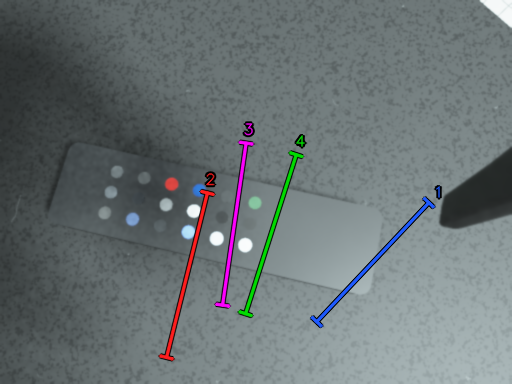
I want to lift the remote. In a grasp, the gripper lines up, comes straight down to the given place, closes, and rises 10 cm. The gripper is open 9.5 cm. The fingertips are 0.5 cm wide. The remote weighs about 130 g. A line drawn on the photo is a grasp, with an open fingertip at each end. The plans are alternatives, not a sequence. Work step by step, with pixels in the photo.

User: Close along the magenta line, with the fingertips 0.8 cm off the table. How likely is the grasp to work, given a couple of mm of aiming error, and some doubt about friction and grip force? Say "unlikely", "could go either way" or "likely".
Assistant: Open fingertips: (222, 305) and (246, 143)
Way in: clear.
The fingers overlap it by 1.2 cm from their tips.
Width at the pads: 4.7 cm
Once gripped, the pads press on it about 5° from head-on.
Weight: about 130 g
Center of mass: (216, 218), 1.1 cm horizontally from the middle of where it's gripped
The pads can hold that.
Answer: likely

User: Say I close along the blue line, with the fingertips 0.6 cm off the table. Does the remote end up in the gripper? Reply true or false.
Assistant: Open fingertips: (316, 321) and (428, 202)
Way in: clear.
The fingers overlap it by 1.3 cm from their tips.
They meet a corner or a slope.
That's too steep for friction to hold.
Answer: false

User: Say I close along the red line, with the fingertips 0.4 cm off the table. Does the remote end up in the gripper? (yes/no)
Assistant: Open fingertips: (166, 357) and (207, 192)
Way in: a finger hits the remote at (203, 179).
Answer: no
